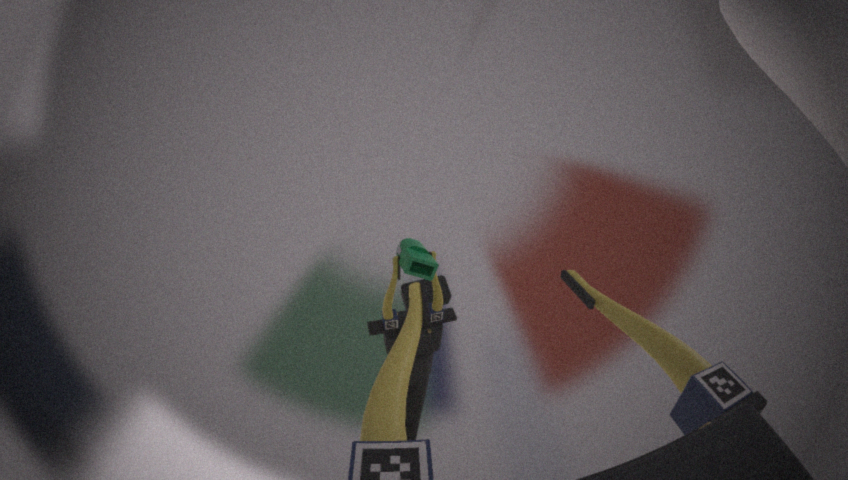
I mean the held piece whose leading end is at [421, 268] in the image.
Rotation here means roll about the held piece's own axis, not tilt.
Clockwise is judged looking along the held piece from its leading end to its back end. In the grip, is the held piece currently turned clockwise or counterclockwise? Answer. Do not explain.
Clockwise
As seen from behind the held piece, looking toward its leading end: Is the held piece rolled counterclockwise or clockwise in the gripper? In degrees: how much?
Counterclockwise, 25°
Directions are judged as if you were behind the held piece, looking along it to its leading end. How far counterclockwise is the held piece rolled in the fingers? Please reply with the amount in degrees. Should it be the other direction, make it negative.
25
